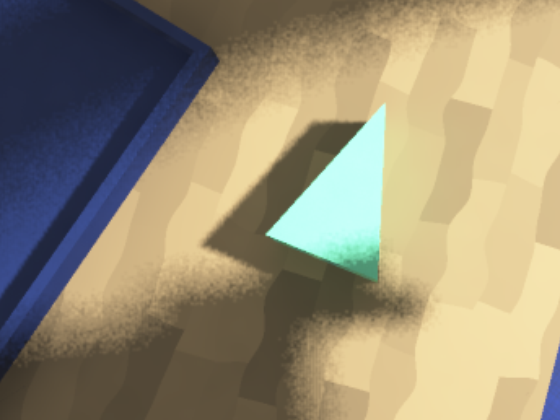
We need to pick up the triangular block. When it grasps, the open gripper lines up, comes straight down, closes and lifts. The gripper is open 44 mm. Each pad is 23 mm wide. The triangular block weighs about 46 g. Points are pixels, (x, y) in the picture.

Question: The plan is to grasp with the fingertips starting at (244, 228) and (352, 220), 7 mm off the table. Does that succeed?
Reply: No.
